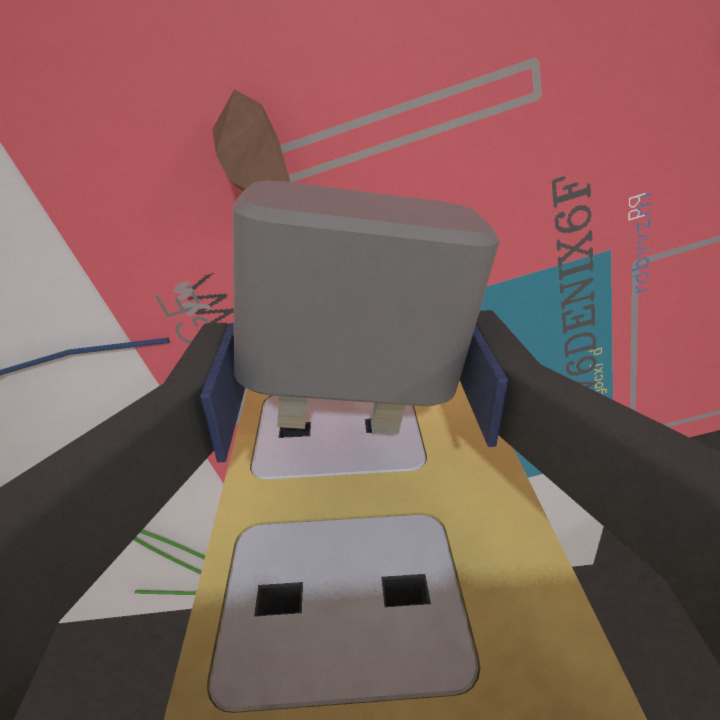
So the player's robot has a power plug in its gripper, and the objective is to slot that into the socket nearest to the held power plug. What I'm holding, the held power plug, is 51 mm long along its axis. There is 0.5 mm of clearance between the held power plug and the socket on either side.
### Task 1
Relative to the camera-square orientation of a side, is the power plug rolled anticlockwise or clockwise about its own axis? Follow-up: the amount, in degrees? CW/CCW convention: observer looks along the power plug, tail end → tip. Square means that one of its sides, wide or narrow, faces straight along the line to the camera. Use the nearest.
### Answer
6.1° anticlockwise
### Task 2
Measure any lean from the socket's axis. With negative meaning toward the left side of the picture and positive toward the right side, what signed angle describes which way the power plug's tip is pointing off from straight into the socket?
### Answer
-8.8°
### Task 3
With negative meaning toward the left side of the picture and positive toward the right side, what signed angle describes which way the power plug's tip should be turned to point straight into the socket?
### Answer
+8.8°
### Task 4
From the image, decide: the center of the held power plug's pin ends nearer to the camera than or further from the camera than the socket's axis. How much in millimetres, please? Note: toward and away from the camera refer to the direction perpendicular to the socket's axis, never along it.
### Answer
7 mm nearer
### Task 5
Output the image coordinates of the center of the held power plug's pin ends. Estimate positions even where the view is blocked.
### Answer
(338, 426)
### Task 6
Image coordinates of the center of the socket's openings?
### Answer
(338, 427)
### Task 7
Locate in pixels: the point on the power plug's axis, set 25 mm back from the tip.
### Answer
(351, 333)
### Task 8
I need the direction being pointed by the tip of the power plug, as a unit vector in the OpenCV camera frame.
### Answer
[-0.13, 0.85, 0.51]
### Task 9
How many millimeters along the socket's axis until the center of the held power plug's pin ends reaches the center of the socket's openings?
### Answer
6 mm
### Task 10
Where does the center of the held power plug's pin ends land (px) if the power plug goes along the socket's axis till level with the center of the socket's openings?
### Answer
(339, 446)
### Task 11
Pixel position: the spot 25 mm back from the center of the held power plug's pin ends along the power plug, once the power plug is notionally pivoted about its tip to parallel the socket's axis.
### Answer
(332, 333)
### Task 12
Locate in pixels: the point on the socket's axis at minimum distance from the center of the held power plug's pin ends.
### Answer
(336, 407)
